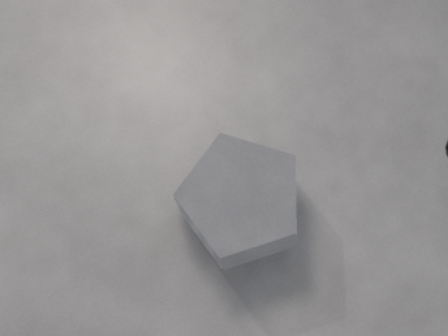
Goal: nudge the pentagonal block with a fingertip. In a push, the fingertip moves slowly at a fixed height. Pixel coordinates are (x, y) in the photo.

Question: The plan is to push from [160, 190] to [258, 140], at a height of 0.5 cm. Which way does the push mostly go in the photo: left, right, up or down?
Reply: right

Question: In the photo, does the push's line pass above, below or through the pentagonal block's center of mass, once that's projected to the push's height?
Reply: Above it

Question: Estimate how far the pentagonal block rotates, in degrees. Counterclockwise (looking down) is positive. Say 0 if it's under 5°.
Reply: -22
